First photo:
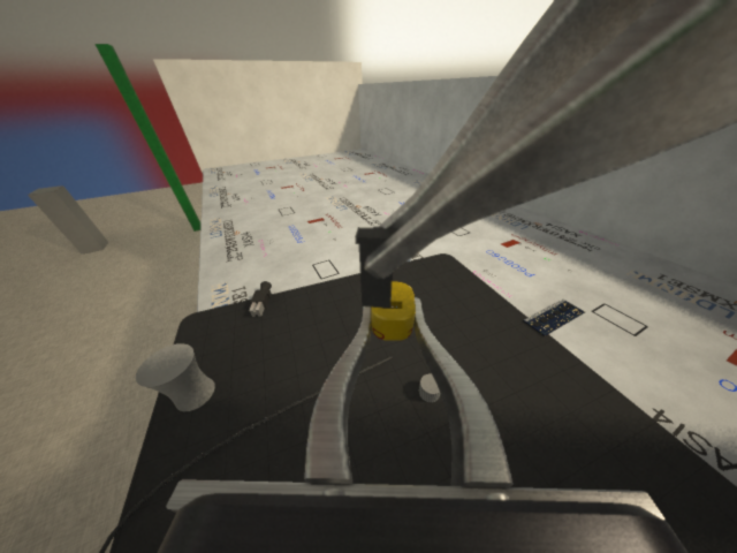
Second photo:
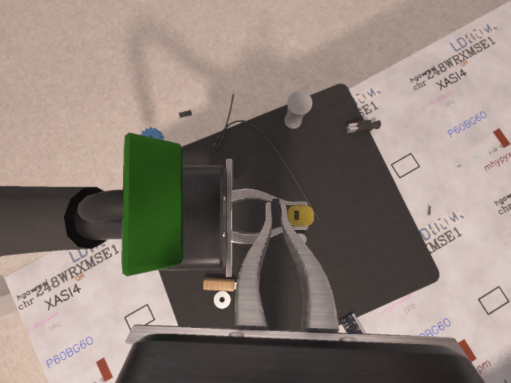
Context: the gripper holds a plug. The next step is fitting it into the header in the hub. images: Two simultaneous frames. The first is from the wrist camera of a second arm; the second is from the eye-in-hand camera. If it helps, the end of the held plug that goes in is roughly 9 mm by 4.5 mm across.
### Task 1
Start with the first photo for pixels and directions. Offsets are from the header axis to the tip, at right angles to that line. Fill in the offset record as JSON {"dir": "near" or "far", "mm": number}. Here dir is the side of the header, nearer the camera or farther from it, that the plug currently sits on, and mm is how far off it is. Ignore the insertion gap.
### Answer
{"dir": "near", "mm": 25.1}
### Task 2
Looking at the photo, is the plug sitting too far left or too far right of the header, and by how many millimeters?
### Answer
Too far left, 6.1 mm
